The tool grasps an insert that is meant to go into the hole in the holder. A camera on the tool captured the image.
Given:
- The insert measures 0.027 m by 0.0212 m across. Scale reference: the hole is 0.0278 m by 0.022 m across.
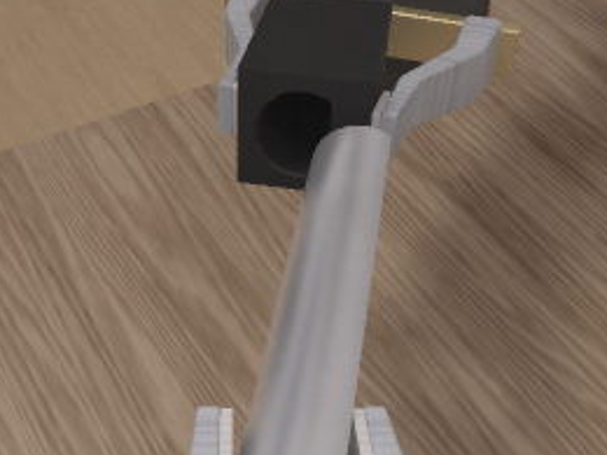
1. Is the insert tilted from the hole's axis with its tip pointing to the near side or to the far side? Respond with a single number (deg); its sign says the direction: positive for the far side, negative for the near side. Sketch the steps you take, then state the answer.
Tip at (359, 167)
50 mm back along its center line: (338, 284)
If it were straight, that would be at (334, 281)
The difference has a component of 2.6 px to the far side
At about 3.1 px/mm, that's 2.6 / 3.1 = 0.8 mm
Its back end leans asin(0.8 / 50) = 1° that way, so its tip points to the near side
=> -1

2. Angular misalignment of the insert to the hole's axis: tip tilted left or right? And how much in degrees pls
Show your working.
Tip at (359, 167)
50 mm back along its center line: (338, 284)
If it were straight, that would be at (334, 281)
The difference has a component of 4.8 px right
At about 4.14 px/mm, that's 4.8 / 4.14 = 1.2 mm
Its back end leans asin(1.2 / 50) = 1° that way, so its tip points left
=> 1° left
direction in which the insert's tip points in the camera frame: [0.21, -0.69, 0.69]
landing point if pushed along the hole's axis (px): (364, 145)
